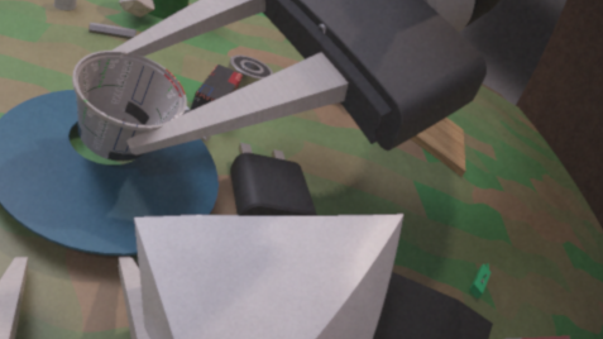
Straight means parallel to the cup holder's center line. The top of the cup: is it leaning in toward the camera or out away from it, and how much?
In toward the camera, 6 degrees
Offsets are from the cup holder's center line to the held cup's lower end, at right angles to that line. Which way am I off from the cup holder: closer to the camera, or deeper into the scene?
Closer to the camera.
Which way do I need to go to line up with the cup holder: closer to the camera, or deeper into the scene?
Deeper into the scene.
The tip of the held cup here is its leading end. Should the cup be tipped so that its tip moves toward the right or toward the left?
Its tip should move toward the right.
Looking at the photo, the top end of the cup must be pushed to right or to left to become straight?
left
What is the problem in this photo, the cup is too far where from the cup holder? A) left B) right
B
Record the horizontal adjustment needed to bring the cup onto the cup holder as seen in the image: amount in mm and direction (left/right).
3 mm left
